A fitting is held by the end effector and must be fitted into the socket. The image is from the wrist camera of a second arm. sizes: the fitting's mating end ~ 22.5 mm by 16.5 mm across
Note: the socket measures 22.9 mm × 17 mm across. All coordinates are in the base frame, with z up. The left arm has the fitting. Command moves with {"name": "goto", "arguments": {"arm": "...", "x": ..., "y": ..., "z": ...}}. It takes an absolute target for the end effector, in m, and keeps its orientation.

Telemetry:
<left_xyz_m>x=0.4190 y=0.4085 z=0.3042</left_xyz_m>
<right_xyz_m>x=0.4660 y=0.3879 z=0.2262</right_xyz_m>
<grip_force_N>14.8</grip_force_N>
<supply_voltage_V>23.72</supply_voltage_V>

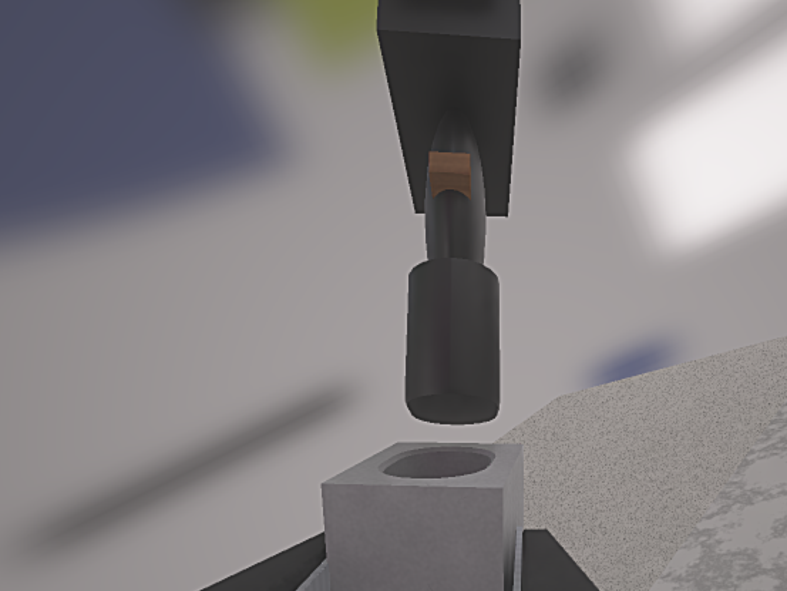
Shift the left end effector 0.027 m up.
{"name": "goto", "arguments": {"arm": "left", "x": 0.4190, "y": 0.4085, "z": 0.3312}}
